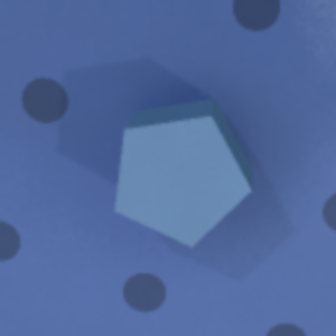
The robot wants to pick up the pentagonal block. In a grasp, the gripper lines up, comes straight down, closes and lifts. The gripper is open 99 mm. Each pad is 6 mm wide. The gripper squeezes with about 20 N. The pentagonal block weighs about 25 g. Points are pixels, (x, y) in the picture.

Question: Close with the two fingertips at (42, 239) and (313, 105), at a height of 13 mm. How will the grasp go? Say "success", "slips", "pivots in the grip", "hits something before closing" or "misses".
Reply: success
